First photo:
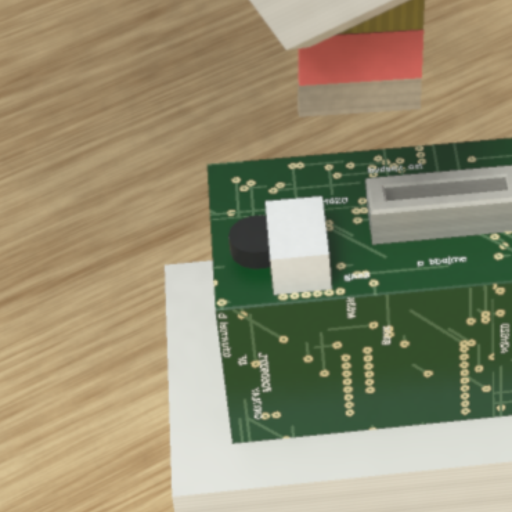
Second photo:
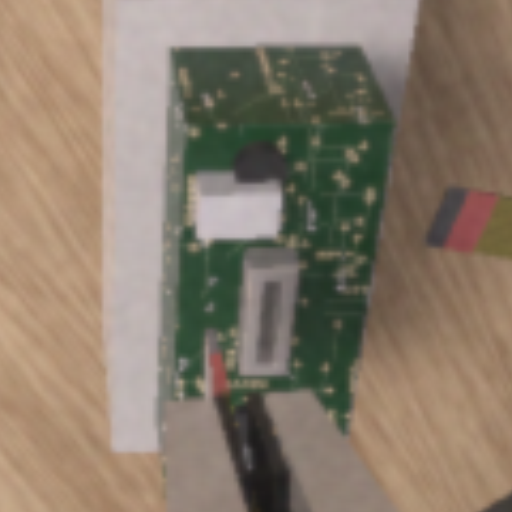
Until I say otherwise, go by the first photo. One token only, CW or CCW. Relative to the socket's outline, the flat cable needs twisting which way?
CW
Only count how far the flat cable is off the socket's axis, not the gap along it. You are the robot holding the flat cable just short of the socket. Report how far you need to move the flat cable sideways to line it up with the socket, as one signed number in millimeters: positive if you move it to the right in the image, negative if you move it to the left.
+9.5 mm
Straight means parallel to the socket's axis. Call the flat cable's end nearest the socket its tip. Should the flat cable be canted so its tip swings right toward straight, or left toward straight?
Right
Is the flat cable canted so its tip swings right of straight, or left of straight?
Left
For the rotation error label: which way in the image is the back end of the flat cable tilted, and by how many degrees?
Right, 4°
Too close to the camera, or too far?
Too close.
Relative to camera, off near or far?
Near
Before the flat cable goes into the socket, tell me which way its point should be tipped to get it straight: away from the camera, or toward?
Away
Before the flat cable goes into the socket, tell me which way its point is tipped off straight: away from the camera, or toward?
Toward
